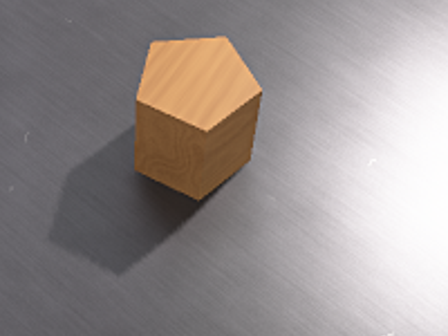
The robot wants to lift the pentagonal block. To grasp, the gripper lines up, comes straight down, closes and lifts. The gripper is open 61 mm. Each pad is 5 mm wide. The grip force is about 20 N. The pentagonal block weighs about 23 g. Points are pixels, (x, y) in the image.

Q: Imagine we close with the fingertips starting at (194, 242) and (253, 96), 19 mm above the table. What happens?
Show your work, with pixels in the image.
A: Way in: clear.
The fingers overlap it by 19 mm from their tips.
They meet a corner or a slope.
That's too steep for friction to hold.
Answer: It slips out as the fingers close.
